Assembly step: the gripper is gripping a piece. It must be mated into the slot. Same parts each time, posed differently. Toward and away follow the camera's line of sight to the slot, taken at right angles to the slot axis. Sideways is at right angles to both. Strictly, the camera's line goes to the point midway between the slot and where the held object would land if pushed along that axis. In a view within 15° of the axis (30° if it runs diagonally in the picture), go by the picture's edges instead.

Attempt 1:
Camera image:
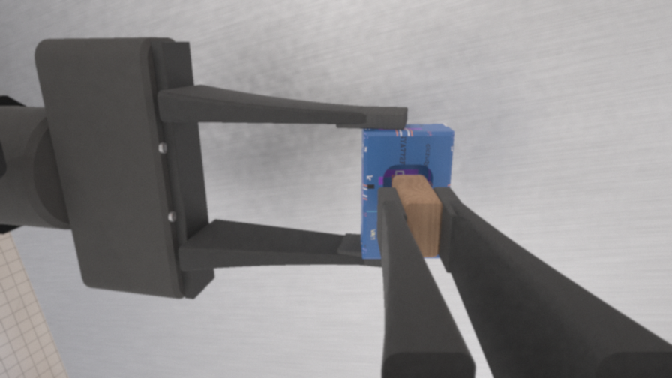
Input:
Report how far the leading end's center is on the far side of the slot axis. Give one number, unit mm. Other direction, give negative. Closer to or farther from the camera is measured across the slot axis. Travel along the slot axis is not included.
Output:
0.0

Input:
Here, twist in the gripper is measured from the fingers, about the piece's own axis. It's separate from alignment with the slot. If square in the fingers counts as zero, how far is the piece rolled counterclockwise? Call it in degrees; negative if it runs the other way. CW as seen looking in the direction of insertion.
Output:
0

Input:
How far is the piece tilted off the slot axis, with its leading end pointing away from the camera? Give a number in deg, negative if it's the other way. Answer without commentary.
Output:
0
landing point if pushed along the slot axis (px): (407, 197)

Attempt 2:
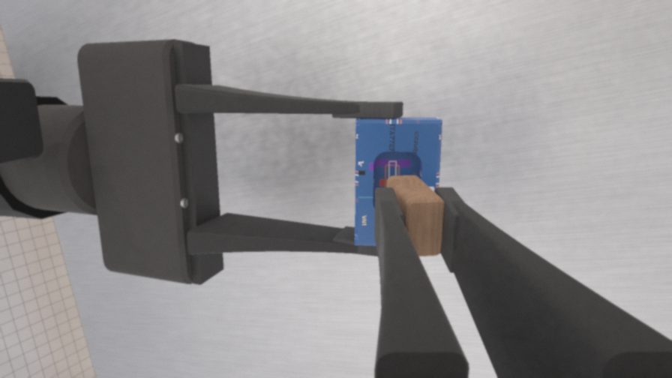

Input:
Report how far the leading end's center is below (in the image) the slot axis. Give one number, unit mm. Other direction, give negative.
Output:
4.5

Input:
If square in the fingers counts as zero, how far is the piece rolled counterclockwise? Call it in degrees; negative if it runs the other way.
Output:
0

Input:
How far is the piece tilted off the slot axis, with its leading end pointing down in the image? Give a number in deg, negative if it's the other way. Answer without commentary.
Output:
-4
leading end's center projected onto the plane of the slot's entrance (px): (401, 194)

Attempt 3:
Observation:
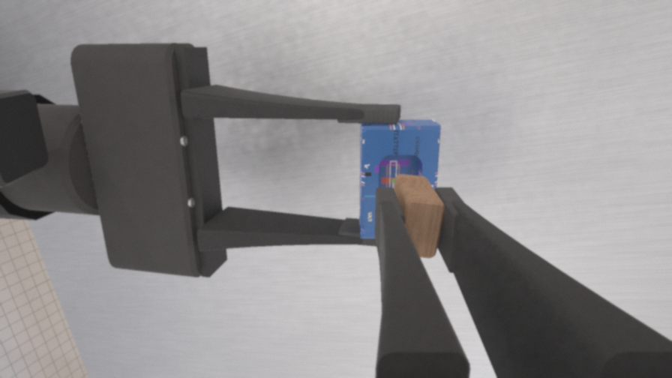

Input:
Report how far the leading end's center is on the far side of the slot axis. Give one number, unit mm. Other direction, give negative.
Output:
-2.2

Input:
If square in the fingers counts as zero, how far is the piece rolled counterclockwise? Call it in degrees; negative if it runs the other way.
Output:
-7

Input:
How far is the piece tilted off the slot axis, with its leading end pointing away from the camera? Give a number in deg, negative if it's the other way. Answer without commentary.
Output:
0
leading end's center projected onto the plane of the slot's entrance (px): (399, 179)

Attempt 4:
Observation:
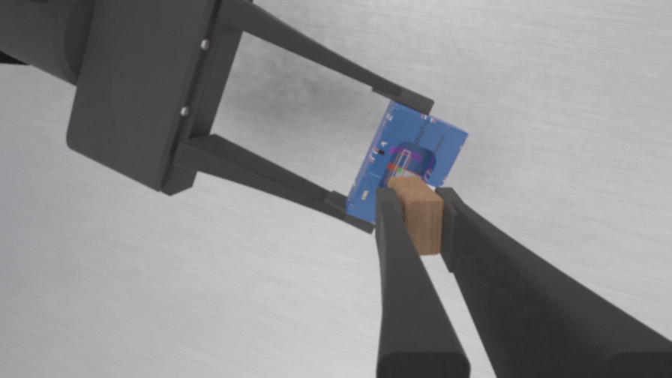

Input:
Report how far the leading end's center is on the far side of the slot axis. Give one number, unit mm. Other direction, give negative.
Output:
2.0

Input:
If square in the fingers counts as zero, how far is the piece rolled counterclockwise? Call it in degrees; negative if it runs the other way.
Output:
0
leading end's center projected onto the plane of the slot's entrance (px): (396, 183)

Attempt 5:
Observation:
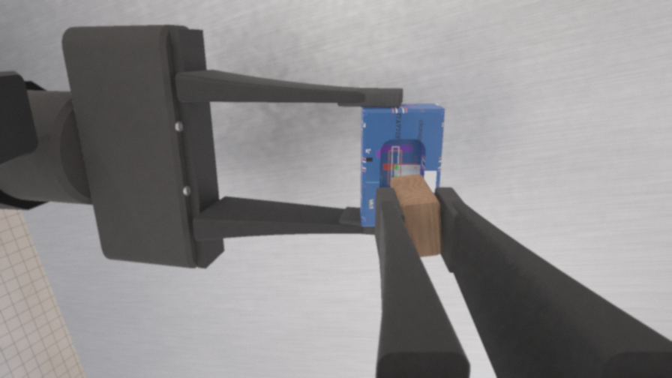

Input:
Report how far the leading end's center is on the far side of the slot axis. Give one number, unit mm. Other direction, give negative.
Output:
5.3

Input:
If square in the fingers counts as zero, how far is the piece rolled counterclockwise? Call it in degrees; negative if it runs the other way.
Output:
7

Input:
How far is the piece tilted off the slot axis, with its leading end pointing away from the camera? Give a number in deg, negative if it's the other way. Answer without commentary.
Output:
0
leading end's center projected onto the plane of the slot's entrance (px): (400, 182)

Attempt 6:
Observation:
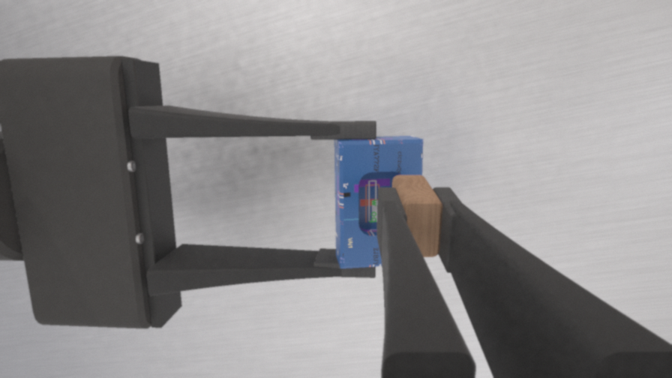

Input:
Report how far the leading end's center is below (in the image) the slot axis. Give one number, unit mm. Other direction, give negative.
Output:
-3.9

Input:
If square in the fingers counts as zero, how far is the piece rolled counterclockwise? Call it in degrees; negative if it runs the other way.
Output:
0

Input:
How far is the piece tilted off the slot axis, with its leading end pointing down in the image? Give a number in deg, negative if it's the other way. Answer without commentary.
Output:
-6
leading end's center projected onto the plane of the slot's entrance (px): (402, 194)

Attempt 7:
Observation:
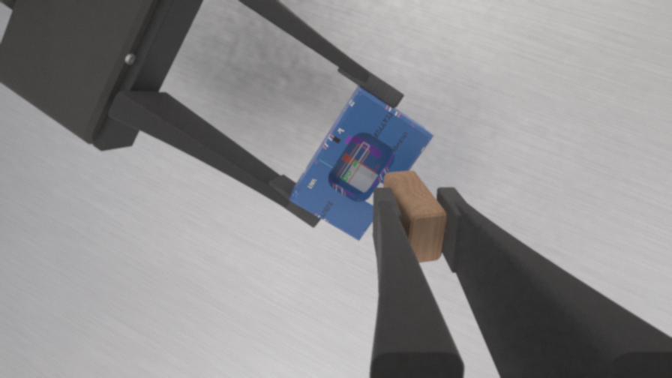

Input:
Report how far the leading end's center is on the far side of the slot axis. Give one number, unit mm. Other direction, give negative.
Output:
12.3

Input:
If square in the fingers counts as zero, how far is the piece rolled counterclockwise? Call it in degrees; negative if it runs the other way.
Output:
-1

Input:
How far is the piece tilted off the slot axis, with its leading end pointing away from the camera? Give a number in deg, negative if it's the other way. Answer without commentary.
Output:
-16
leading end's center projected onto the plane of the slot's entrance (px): (395, 187)
